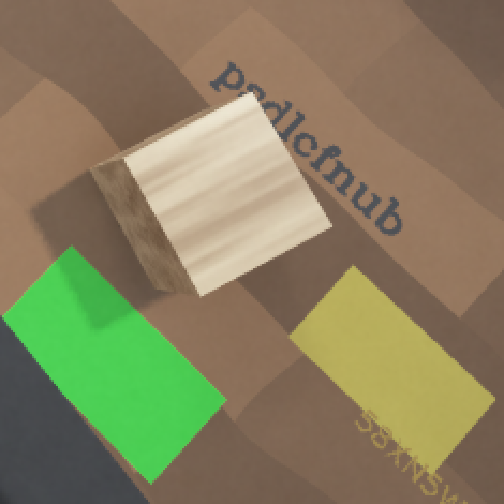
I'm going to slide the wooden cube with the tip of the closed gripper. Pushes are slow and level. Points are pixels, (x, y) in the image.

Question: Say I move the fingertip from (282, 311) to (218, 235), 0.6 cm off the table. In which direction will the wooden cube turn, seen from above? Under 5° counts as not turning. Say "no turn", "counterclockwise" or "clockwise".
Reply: no turn
